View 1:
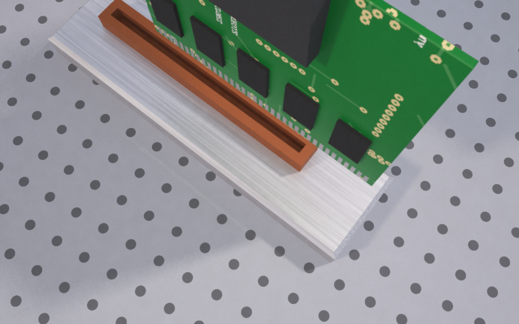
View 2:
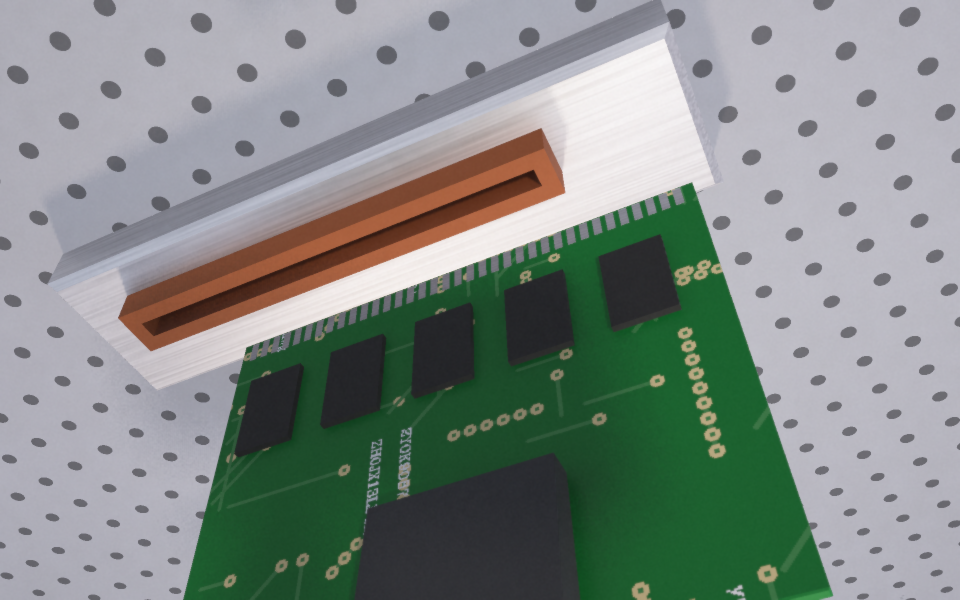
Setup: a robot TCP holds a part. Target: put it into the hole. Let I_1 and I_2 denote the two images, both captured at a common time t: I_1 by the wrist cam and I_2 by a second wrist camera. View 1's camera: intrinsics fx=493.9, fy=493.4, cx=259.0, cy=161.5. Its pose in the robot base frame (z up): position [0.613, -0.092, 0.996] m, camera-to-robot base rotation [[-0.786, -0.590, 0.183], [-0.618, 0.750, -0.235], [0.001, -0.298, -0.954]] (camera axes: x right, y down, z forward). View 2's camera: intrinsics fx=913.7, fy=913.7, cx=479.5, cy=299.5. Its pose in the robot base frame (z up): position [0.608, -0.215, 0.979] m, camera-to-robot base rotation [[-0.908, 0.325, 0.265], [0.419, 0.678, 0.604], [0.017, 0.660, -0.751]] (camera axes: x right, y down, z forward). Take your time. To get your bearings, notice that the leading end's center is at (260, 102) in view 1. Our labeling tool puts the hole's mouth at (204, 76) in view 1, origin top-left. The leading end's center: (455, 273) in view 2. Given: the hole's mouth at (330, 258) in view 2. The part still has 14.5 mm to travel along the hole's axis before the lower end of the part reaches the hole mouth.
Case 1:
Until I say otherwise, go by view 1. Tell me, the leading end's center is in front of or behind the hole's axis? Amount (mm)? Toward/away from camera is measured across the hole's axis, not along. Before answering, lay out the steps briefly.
View 1: leading end at (260, 102), hole at (204, 76)
View 2: leading end at (455, 273), hole at (330, 258)
Let g be the gap along the axis, d the offset away from view 1's camera, and s the offset to the right in view 1
s ≈ 15.2 mm
In view 1 it looks -9.9 mm out along the axis: 0.47 g + 0.88 d - 0.09 s = -9.9
In view 2 it looks -1.1 mm out along the axis: 0.63 g - 0.08 d - 0.77 s = -1.1
Solving: g = 14.6 mm, d = -17.5 mm
=> In front, 17.5 mm

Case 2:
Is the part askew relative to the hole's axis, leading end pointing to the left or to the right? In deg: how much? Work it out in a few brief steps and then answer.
Leading end at (260, 102)
30 mm back along its center line: (260, 45)
If it were straight, that would be at (260, 45)
The difference has a component of 0.0 px to the left
At about 4.64 px/mm, that's 0.0 / 4.64 = 0.0 mm
Its tail end leans asin(0.0 / 30) = 0° that way
=> 0°
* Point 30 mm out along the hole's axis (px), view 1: (191, 21)
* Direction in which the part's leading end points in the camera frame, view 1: [0.00, 0.30, 0.95]
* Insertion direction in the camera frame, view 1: [0.00, 0.30, 0.95]
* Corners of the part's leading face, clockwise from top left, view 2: (254, 343), (681, 185), (684, 193), (260, 349)
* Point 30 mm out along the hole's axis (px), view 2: (307, 388)
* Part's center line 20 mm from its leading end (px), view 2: (455, 367)
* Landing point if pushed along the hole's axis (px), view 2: (455, 216)
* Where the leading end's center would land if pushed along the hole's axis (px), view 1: (260, 122)

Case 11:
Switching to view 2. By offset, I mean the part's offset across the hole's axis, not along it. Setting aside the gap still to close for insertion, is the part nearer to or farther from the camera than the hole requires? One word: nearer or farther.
nearer

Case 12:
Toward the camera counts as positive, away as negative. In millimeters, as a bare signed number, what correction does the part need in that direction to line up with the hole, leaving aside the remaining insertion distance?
-11.4
